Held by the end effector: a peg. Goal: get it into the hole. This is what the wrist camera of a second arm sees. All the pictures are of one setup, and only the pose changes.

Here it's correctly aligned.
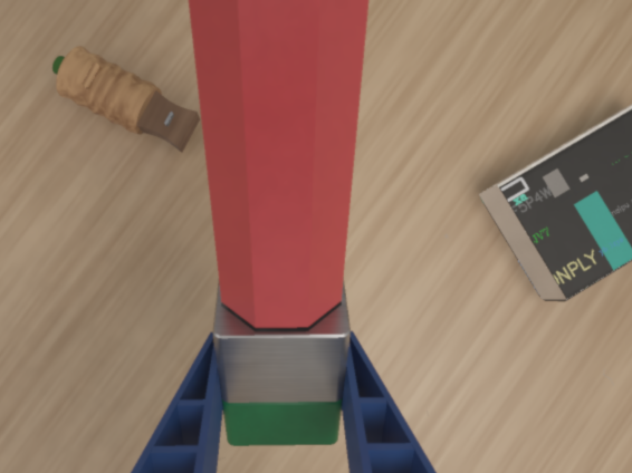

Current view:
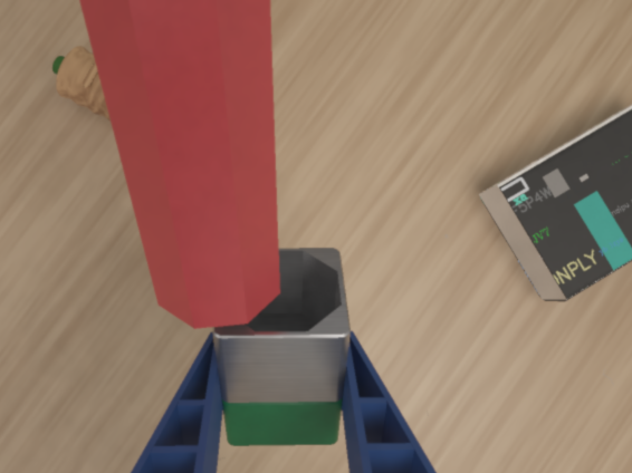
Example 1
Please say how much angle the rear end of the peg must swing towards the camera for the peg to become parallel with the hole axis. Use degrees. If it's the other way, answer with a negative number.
-2
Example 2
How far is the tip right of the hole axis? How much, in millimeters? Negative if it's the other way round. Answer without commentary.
-15.0
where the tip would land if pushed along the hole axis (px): [219, 290]
